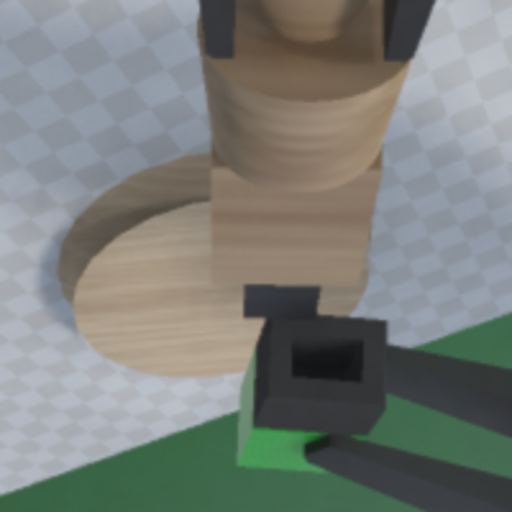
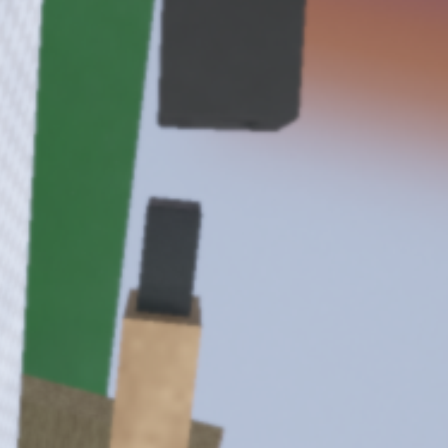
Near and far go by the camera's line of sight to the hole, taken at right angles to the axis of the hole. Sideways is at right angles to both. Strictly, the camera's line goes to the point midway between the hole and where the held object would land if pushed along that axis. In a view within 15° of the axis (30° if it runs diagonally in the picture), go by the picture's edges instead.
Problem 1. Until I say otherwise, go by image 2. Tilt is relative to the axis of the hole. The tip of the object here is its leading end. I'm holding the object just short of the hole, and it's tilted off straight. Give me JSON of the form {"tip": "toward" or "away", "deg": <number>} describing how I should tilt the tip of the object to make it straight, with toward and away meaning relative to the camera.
{"tip": "away", "deg": 6}
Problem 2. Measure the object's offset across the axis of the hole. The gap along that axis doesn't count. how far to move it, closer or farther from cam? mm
closer, 8 mm
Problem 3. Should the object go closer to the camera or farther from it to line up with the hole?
Closer
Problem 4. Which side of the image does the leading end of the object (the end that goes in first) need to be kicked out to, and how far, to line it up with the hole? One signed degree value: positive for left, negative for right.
4°
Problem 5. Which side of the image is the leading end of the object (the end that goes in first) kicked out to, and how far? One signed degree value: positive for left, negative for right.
-4°
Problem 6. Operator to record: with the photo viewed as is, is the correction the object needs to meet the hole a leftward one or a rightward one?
Rightward
